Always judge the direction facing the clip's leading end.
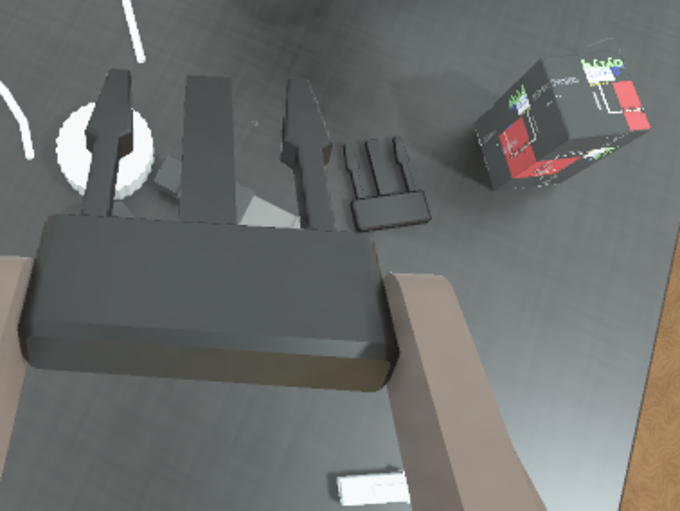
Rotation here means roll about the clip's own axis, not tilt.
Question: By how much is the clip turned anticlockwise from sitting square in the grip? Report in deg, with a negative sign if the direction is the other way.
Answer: 2
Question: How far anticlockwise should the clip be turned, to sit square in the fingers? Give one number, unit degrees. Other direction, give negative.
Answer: -2
